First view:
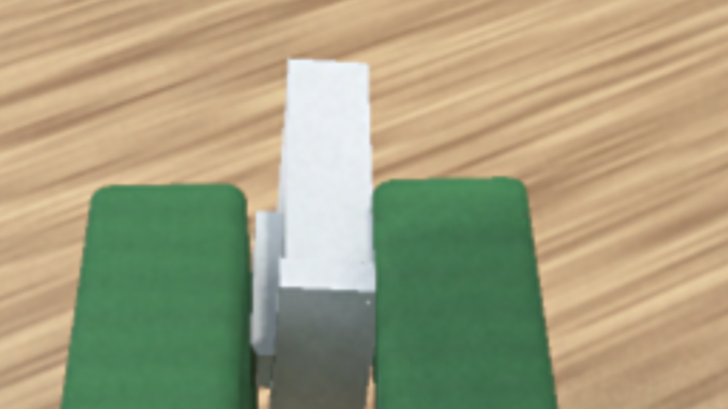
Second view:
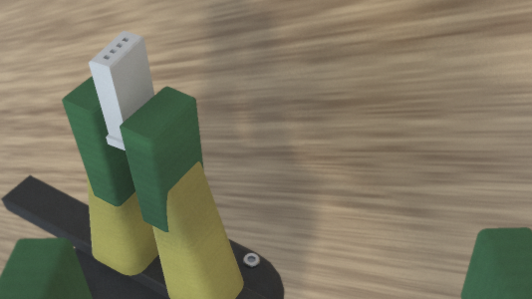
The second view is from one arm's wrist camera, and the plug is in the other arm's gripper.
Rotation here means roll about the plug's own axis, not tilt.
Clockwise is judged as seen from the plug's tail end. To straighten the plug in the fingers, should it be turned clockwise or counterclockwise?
Counterclockwise
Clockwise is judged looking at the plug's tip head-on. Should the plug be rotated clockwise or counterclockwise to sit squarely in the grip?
Clockwise
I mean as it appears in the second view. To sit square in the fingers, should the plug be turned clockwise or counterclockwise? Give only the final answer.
Clockwise
